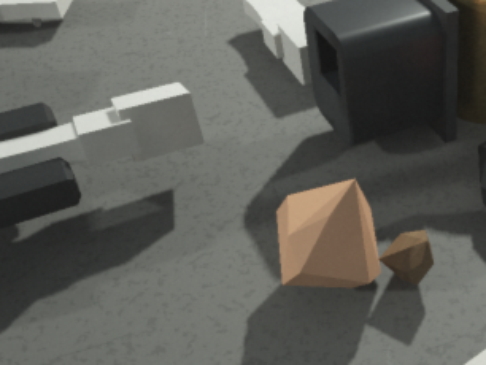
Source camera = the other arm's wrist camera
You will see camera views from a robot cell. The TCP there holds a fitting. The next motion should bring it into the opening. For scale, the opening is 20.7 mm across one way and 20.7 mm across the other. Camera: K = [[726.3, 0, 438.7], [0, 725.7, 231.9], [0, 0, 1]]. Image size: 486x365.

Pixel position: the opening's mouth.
[327, 63]

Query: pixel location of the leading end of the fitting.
[192, 112]

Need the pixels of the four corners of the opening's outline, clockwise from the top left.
[313, 27], [335, 50], [340, 99], [319, 74]

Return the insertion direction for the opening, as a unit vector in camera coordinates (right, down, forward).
[0.87, -0.34, 0.36]

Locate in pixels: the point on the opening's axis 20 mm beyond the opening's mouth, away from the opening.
[278, 77]

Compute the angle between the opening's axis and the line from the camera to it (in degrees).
72.8 degrees

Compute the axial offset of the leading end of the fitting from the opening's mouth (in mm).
51.9 mm

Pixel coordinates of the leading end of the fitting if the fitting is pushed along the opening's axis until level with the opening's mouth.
[318, 76]

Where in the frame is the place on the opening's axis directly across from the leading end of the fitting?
[193, 100]

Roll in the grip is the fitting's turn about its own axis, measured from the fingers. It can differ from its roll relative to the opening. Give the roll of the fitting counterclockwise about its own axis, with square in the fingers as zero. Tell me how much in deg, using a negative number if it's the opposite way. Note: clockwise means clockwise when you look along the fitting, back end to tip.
19.9

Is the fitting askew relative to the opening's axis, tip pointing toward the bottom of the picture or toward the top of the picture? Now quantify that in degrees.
down, 1.1 degrees

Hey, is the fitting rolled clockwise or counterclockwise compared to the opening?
counterclockwise

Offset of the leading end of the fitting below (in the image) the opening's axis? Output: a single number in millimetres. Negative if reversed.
4.0

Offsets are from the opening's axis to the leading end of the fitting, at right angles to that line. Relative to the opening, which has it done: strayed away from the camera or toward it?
away

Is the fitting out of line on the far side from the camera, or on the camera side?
On the far side from the camera, 16.8 mm.

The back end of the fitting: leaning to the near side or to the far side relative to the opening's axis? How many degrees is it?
near side, 0.6 degrees
